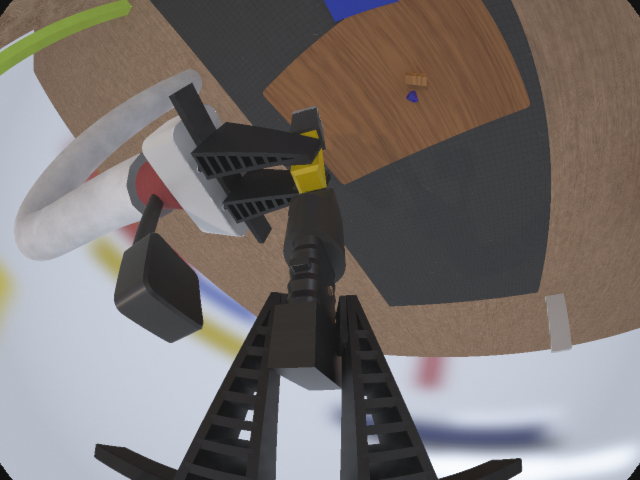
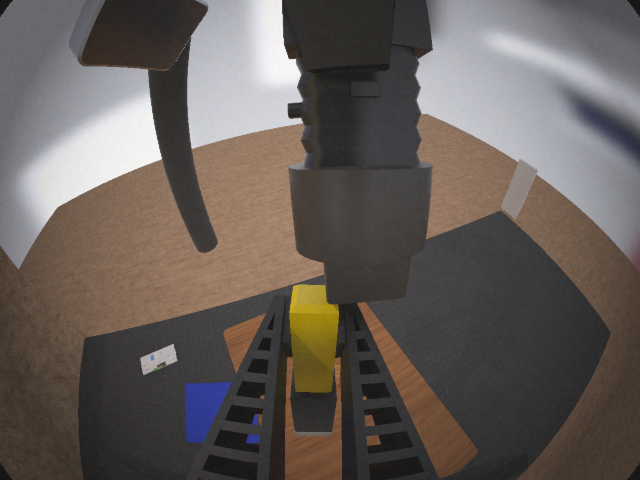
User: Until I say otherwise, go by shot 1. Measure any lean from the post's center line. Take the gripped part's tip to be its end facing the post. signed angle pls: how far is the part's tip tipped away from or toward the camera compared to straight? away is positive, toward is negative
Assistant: +4°
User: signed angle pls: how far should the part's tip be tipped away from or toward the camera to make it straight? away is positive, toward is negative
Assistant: -4°
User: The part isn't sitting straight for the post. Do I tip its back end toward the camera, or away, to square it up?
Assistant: Away
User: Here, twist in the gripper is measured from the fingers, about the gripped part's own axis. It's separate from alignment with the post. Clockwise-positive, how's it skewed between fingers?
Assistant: -18°
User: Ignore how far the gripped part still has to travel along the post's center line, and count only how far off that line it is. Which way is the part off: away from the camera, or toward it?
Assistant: away
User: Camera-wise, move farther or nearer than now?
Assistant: Nearer
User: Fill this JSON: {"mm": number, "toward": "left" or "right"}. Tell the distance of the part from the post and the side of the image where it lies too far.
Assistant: {"mm": 3.7, "toward": "right"}
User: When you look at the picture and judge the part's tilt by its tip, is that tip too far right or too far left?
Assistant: The tip is too far right.
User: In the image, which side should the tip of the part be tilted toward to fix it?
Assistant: Left
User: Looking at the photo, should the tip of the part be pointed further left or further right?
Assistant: It should be pointed further left.
